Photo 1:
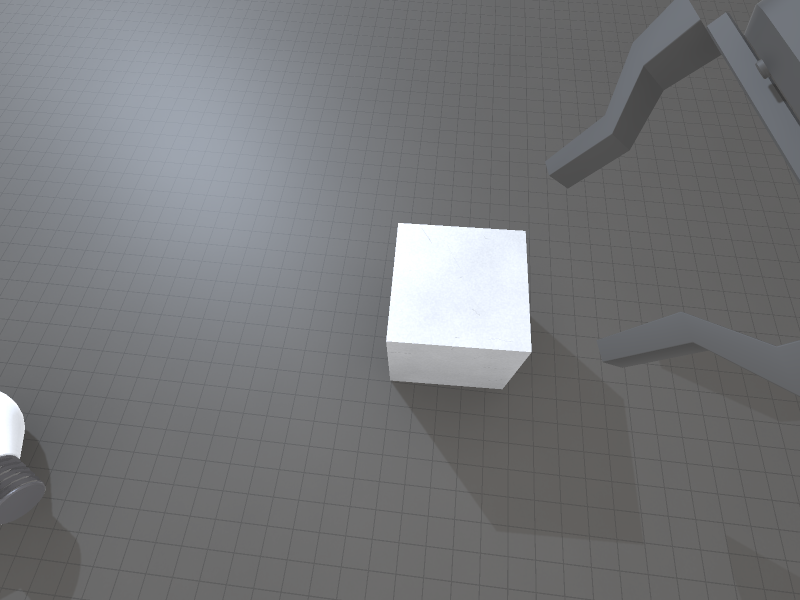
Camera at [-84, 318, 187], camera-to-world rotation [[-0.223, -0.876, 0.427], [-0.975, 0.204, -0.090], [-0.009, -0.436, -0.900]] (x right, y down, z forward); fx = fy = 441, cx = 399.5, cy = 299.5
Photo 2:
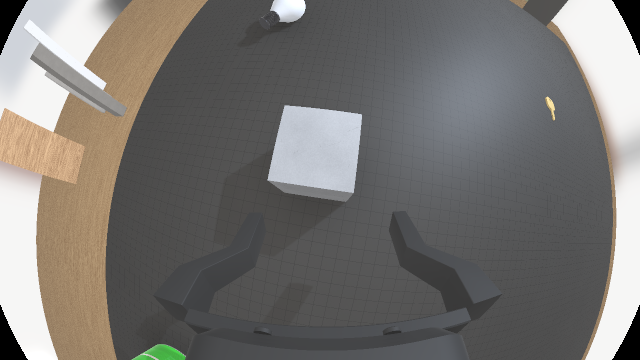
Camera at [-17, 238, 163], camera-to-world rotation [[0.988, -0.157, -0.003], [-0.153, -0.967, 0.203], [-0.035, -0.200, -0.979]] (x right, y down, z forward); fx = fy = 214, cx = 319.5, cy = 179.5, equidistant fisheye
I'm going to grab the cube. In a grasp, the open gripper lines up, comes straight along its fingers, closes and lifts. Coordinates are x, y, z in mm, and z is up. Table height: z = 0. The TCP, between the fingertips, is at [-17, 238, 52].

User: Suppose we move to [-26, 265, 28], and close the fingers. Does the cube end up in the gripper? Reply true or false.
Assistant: true

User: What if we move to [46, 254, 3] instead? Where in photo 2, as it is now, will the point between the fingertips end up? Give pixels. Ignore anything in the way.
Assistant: [402, 188]

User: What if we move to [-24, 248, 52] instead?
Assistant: [311, 206]
